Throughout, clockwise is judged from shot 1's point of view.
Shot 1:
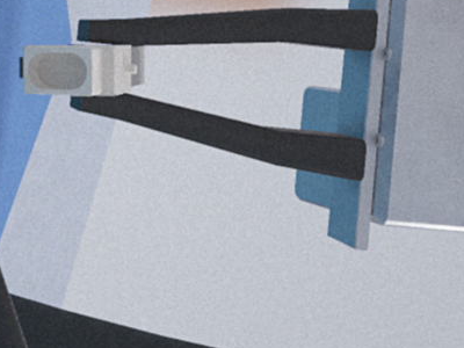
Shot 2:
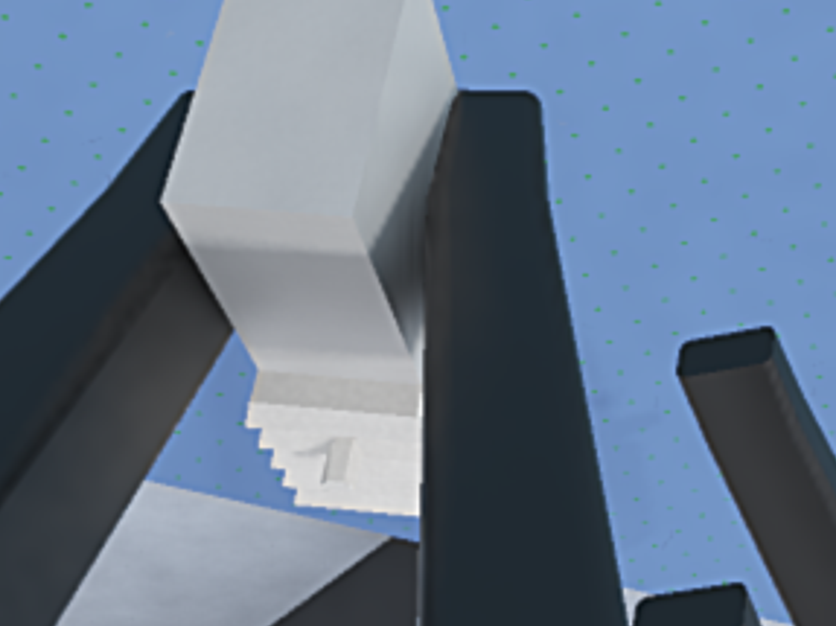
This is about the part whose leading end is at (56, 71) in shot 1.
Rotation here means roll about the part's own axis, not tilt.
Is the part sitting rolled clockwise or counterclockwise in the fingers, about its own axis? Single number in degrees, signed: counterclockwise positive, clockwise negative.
+6
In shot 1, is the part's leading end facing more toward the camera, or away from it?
Toward
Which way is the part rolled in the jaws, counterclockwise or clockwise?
Counterclockwise
